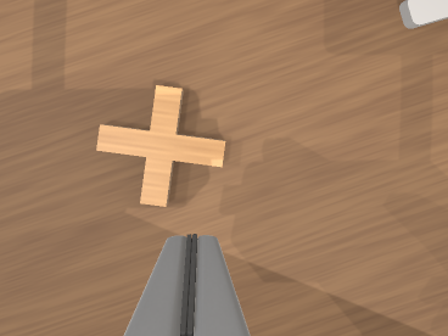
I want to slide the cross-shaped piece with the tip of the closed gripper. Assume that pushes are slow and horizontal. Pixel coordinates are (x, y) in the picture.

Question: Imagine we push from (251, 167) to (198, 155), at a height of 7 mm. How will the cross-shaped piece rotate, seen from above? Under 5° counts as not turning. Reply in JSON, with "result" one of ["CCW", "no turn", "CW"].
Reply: {"result": "no turn"}
